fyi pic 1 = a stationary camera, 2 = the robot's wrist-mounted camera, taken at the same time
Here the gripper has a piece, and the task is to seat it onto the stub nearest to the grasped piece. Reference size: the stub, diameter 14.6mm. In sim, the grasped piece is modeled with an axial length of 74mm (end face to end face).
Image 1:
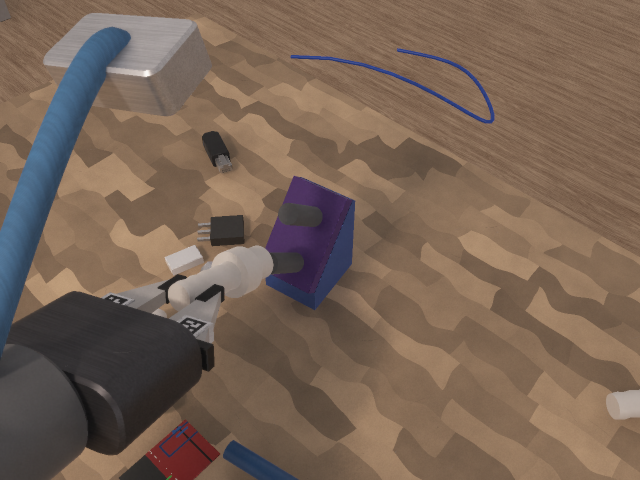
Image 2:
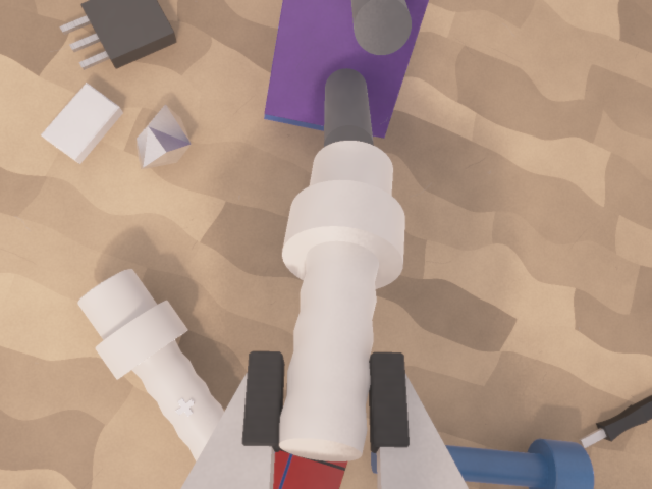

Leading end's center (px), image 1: (259, 261)
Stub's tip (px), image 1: (268, 263)
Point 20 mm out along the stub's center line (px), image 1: (253, 264)
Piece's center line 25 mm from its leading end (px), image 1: (235, 272)
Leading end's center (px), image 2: (353, 168)
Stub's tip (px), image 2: (348, 147)
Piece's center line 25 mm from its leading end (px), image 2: (344, 244)
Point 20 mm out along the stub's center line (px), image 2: (350, 186)
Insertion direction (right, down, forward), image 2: [0.00, -0.63, 0.78]
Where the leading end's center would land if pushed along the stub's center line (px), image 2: (351, 142)
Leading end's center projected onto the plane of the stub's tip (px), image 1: (269, 261)
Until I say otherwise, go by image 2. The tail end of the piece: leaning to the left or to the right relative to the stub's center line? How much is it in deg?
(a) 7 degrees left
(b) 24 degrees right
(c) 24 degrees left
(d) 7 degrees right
a
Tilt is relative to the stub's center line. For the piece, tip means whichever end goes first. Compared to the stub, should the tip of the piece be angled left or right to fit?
Left.
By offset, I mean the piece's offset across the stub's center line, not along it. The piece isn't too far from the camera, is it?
No, it isn't.
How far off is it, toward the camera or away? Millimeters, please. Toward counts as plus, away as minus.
+1.6 mm
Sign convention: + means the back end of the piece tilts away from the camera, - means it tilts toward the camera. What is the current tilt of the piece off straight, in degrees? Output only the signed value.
+16
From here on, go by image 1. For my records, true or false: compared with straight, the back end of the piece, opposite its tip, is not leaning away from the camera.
False
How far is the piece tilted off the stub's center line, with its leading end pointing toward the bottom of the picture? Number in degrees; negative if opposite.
-14
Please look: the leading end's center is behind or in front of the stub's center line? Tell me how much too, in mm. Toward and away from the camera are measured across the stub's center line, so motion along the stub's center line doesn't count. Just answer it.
1.2 mm in front
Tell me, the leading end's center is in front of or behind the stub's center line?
In front
